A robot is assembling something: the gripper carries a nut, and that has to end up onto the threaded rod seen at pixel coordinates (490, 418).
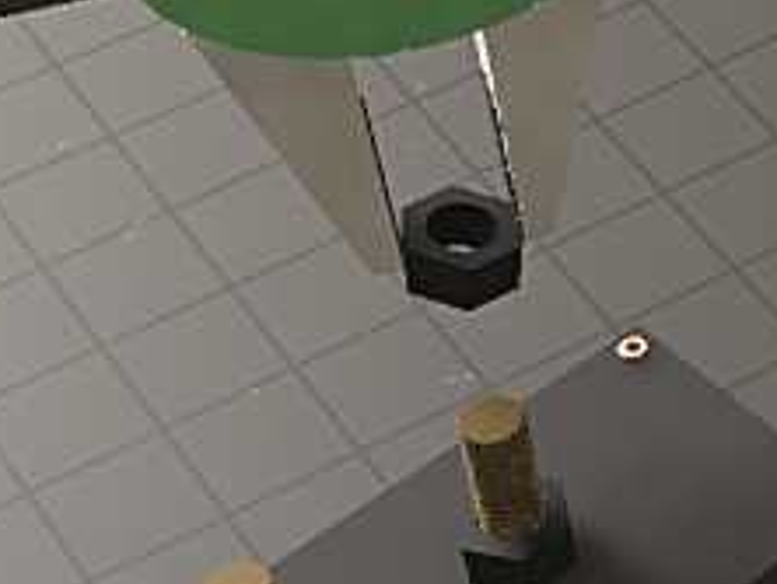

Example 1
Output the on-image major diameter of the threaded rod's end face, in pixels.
68 px

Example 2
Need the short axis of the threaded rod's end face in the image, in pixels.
48 px

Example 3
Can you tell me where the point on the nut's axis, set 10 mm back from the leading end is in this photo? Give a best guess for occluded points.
(462, 227)

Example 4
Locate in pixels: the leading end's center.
(459, 270)

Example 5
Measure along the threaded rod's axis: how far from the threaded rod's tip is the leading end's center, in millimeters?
3.9 mm

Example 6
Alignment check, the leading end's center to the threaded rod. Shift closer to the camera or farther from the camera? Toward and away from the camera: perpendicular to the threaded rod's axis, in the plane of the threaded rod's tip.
closer

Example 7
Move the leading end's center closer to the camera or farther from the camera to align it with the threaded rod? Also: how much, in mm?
closer, 33.5 mm

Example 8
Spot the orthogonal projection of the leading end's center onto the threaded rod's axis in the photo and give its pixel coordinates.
(486, 403)

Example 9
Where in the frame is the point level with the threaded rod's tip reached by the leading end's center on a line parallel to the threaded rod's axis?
(463, 286)

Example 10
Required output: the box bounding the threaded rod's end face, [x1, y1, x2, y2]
[456, 394, 524, 443]

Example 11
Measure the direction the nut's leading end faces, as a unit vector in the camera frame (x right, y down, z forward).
[-0.18, 0.69, 0.70]

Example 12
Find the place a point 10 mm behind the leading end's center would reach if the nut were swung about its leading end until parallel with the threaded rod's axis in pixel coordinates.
(450, 229)

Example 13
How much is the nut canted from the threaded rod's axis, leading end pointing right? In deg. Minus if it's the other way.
-11

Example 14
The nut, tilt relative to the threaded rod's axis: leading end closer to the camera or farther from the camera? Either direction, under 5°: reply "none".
none

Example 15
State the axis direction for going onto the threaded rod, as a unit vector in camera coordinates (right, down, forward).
[0.01, 0.66, 0.75]
